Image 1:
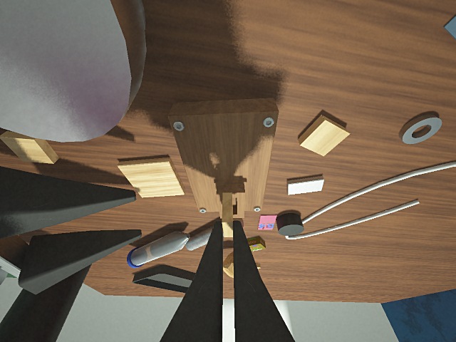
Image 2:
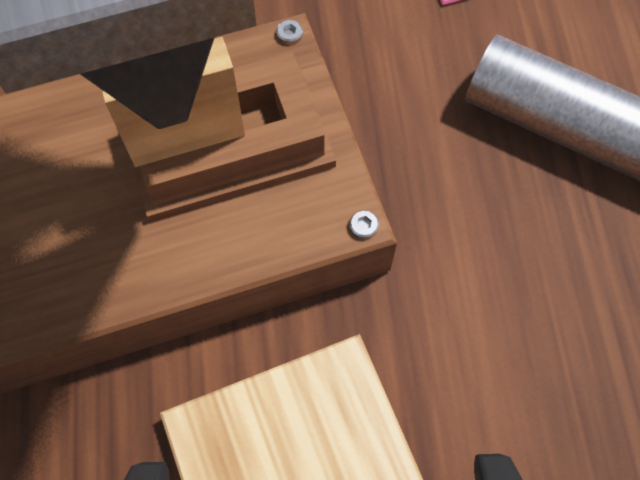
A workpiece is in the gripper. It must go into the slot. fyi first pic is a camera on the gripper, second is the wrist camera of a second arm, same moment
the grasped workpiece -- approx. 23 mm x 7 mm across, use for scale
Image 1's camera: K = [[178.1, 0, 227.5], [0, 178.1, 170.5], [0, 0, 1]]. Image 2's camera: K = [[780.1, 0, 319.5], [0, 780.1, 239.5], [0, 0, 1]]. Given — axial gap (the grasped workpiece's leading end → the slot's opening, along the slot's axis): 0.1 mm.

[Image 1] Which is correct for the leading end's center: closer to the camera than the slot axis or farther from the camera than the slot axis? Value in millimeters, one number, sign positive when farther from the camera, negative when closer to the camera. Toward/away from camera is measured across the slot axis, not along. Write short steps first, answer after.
Image 1: leading end at (228, 201), slot at (231, 206)
Image 2: leading end at (186, 137), slot at (221, 116)
Let g be the gap along the axis, d the offset away from image 1's camera, and s the offset to the right in image 1
s ≈ -2.8 mm
In image 1 it looks -4.2 mm out along the axis: 0.84 g + 0.54 d + 0.01 s = -4.2
In image 2 it looks -8.0 mm across the axis (right is positive): 1.0 d - 0.05 s = -8.0
Solving: g = 0.3 mm, d = -8.1 mm
Answer: -8.1

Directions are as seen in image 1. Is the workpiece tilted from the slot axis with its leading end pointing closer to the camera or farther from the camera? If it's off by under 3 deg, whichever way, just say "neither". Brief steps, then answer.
If it were straight, the workpiece would be seen about 56° from end-on
It's seen about 56° from end-on
Its tail end leans 56 - 56 = 0°
Answer: neither

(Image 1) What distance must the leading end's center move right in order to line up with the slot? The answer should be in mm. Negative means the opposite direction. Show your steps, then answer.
Leading end at (228, 201), slot at (231, 206)
Gap along the axis ≈ 0.1 mm
Pushed straight in, it lands at (228, 201)
Its miss has a component of 3.4 px left
Scale that way ≈ 1.24 px/mm
Offset = 3.4 / 1.24 = 2.7 mm
Answer: 2.7
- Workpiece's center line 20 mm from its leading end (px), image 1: (228, 224)
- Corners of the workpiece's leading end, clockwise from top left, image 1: (222, 192), (232, 192), (232, 209), (224, 209)
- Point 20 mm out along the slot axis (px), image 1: (231, 229)
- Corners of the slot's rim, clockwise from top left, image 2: (156, 115), (273, 82), (286, 118), (167, 152)
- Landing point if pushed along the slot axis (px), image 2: (186, 137)
